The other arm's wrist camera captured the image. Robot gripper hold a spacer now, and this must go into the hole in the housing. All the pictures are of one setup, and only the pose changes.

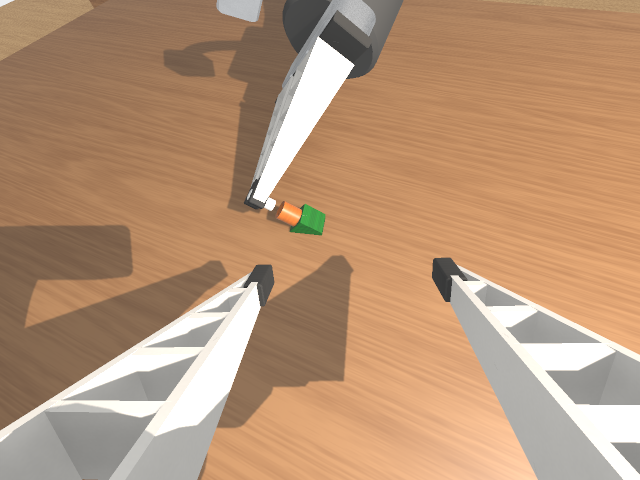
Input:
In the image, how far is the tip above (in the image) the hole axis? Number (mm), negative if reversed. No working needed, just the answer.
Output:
0.1
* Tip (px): (273, 205)
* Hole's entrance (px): (280, 209)

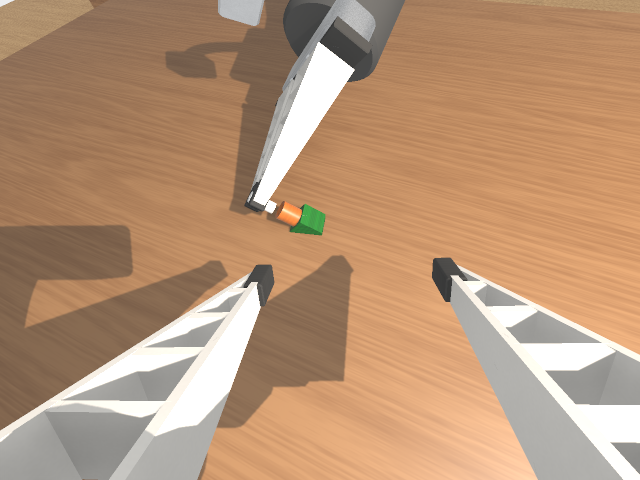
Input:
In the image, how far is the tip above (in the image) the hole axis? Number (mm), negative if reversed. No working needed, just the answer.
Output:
-1.4
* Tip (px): (273, 208)
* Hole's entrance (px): (280, 209)

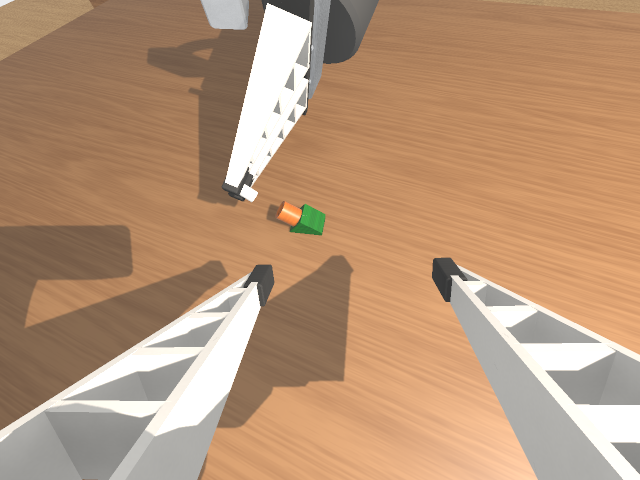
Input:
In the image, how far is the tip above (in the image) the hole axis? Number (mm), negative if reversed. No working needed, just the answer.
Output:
-0.2
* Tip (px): (254, 197)
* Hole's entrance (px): (280, 209)

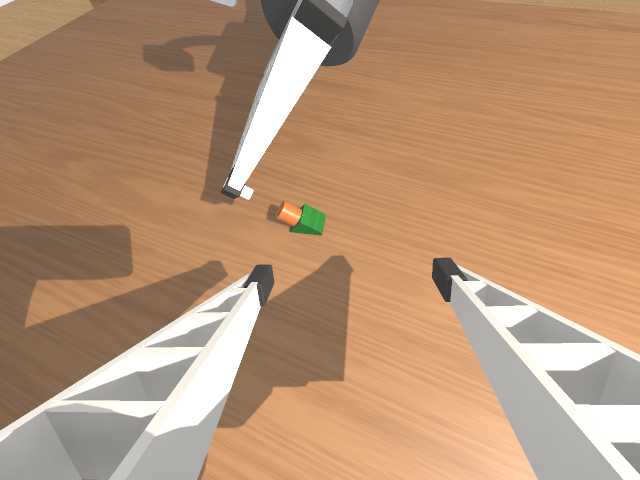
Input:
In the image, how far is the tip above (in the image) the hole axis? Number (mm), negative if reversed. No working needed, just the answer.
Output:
0.0
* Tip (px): (251, 195)
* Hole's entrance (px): (280, 209)

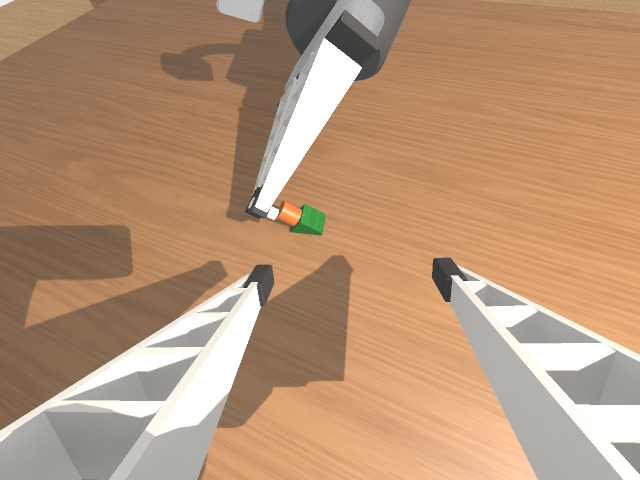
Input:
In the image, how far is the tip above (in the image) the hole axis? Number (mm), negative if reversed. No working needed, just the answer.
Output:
-4.4
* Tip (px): (276, 214)
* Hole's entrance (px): (280, 209)

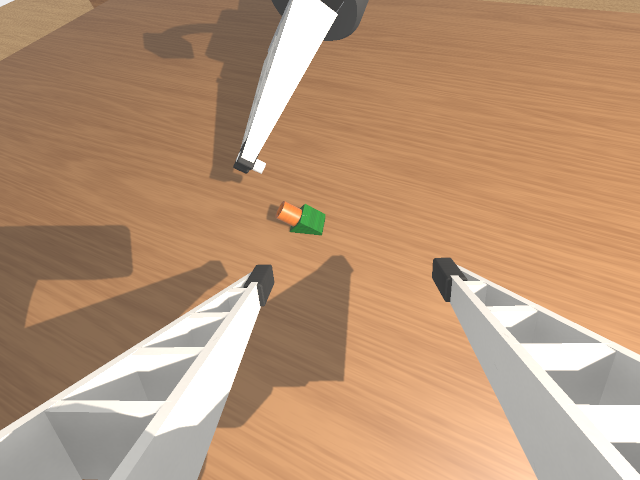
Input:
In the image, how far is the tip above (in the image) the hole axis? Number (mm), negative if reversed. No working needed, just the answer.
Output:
19.2
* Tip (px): (263, 168)
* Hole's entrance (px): (280, 209)
